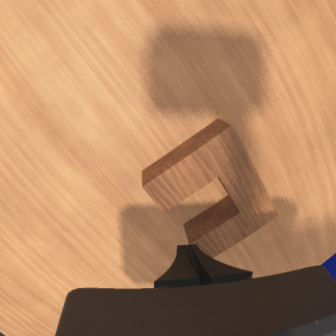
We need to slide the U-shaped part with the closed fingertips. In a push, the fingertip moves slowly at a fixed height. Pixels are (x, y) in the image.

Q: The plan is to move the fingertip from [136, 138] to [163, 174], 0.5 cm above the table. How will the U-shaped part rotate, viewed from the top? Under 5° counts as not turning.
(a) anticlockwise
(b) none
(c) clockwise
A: a
